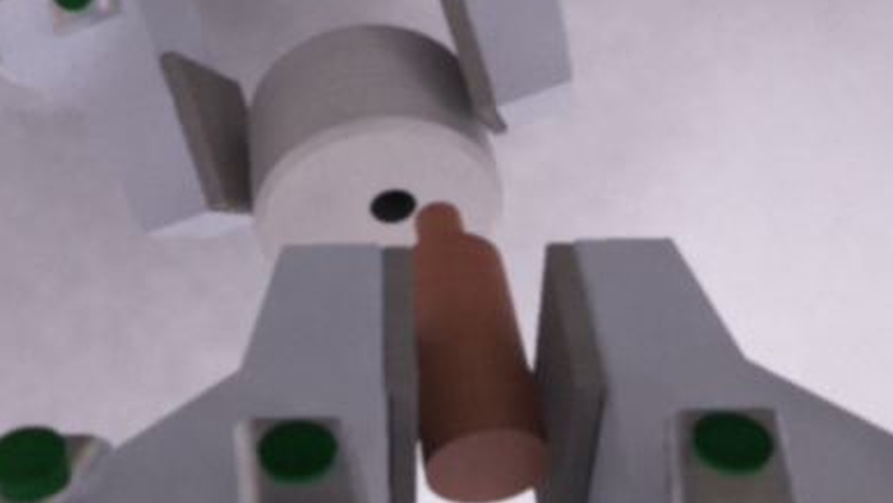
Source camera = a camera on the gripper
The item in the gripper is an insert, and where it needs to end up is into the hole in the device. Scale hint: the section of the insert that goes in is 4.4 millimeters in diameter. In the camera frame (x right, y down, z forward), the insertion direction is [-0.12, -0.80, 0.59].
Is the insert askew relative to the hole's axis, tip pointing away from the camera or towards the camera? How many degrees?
3° away
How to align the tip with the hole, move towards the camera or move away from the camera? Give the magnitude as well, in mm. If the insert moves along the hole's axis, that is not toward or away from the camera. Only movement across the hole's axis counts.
8.5 mm away
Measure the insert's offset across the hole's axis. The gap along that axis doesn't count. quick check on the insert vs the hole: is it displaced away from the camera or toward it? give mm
toward the camera, 8.5 mm
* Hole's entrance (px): [393, 206]
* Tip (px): [437, 218]
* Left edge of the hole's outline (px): [369, 211]
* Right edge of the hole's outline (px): [417, 202]
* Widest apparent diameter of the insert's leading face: 48 px
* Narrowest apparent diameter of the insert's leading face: 35 px
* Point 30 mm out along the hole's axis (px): [434, 447]
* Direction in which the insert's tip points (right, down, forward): [-0.11, -0.76, 0.64]
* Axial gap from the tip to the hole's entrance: 11.2 mm
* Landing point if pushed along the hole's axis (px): [420, 137]
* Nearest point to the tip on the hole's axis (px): [407, 287]
